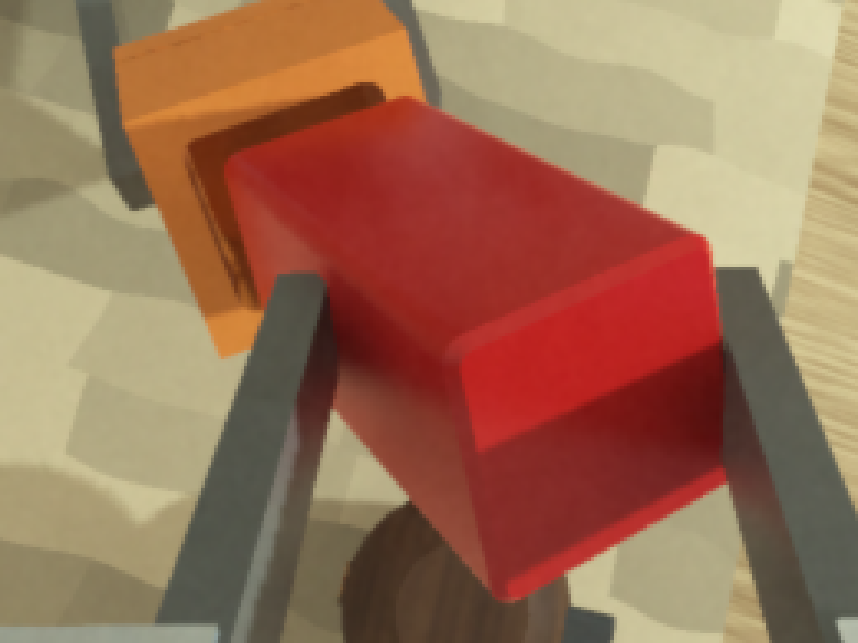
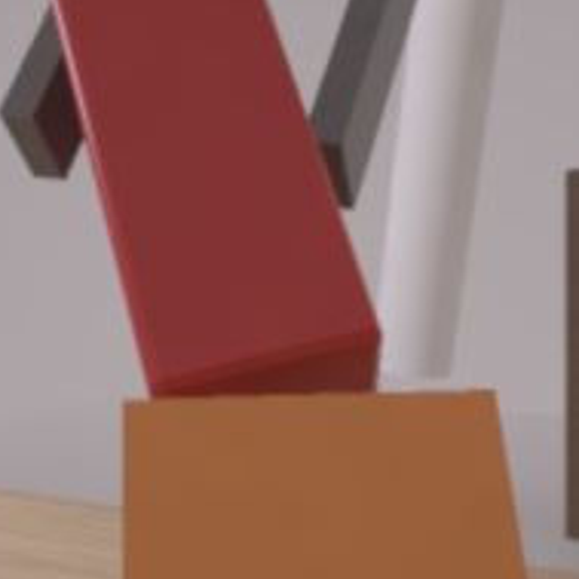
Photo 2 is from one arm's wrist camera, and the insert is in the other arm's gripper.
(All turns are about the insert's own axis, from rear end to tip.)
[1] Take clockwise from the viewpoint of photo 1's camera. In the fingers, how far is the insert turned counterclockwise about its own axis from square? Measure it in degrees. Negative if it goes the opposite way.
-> 10

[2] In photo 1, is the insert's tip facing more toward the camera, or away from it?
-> Away

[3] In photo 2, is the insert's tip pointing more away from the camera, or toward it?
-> Toward

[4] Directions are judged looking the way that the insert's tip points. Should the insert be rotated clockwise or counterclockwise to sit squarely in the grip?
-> Clockwise

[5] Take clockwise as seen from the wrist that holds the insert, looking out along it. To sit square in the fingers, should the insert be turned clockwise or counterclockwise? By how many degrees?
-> Clockwise, 10°
